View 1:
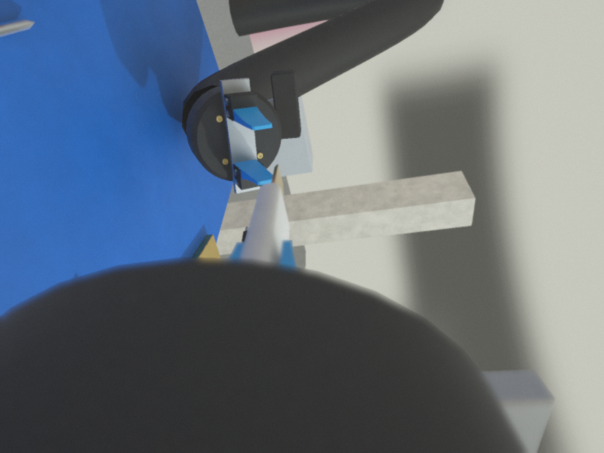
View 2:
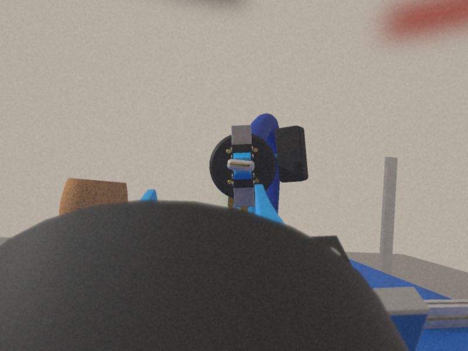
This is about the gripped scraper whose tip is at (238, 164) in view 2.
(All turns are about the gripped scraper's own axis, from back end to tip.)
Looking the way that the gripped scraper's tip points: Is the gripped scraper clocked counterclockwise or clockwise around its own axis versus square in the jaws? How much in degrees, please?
counterclockwise, 8°
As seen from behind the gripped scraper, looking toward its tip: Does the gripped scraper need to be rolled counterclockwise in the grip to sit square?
no
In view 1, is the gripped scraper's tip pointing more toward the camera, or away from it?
away
